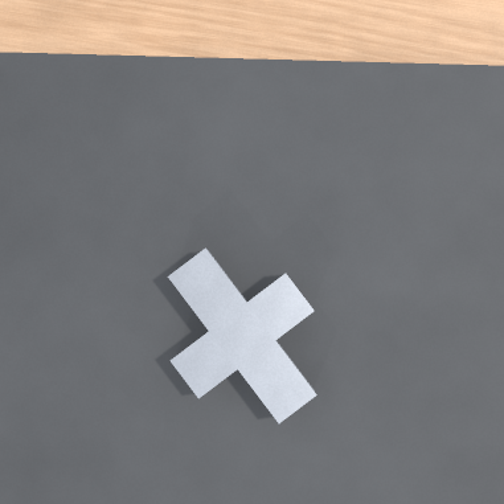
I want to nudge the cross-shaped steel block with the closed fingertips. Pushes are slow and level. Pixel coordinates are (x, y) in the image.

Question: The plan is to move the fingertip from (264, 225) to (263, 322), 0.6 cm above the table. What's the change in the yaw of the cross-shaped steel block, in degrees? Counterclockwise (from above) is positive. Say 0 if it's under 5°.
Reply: -22
